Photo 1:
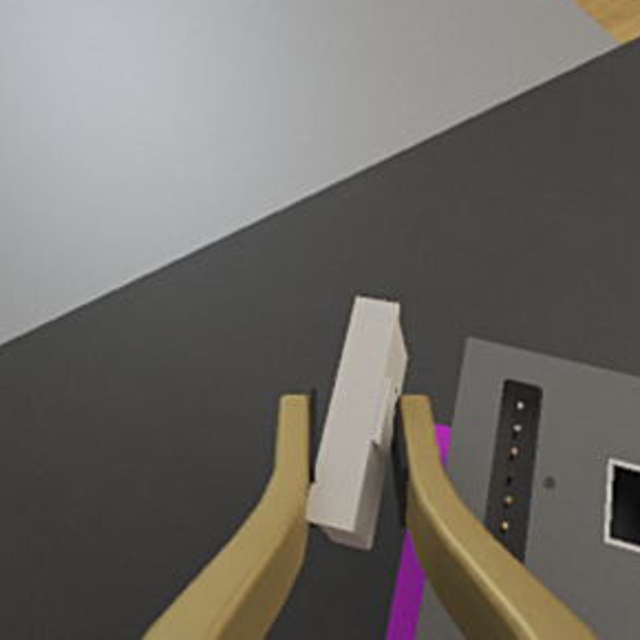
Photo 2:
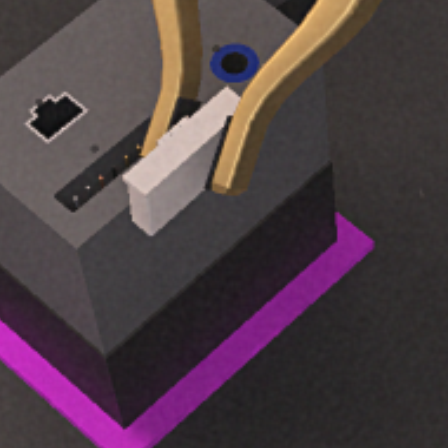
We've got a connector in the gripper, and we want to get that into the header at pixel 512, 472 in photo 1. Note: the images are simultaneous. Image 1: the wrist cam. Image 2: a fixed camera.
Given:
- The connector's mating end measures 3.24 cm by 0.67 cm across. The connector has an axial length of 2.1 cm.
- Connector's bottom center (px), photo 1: (371, 441)
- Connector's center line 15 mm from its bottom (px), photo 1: (359, 415)
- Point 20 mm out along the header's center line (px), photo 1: (525, 443)
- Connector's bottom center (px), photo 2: (189, 186)
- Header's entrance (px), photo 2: (112, 163)
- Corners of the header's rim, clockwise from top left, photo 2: (52, 196), (151, 114), (172, 131), (73, 213)
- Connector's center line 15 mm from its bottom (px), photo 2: (187, 153)
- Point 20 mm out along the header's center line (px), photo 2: (101, 116)
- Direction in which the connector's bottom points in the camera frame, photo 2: [-0.08, 0.45, 0.89]
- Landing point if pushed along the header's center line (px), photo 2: (193, 211)
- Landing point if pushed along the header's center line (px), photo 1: (373, 457)
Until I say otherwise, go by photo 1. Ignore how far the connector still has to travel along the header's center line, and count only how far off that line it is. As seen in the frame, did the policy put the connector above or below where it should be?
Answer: Above
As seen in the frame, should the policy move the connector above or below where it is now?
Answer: Below
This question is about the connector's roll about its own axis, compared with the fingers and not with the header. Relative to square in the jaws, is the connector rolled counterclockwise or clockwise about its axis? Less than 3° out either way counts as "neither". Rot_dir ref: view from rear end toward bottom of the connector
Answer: Clockwise
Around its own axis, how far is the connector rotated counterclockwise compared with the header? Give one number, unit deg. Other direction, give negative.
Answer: +2
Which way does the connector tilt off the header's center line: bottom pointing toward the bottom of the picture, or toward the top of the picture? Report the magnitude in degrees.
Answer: 1° down
